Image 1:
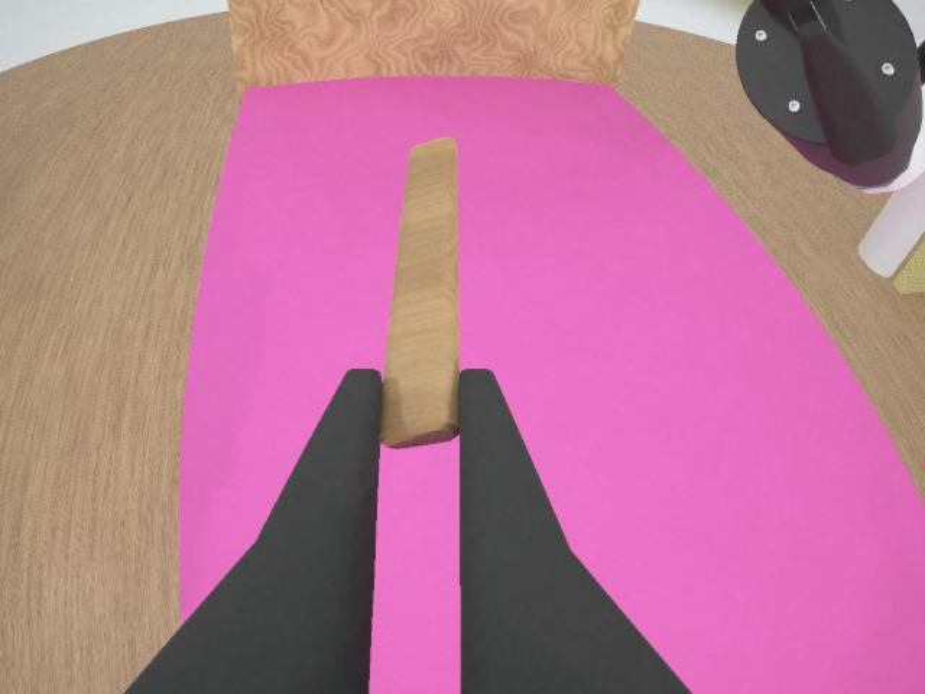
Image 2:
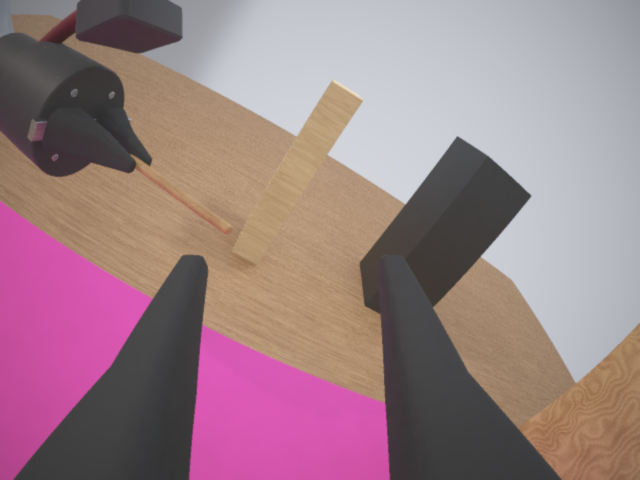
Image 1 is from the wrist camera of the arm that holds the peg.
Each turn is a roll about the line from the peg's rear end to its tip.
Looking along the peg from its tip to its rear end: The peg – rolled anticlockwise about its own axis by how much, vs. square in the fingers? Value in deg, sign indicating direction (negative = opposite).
-18.9
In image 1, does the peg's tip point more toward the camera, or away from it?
away
